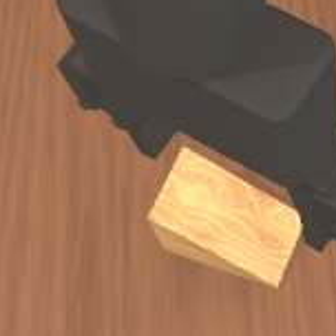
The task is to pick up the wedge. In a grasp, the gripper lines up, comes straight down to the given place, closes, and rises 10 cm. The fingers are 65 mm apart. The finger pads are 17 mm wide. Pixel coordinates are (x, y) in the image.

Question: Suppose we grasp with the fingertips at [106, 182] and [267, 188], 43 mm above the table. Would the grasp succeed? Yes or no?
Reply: No
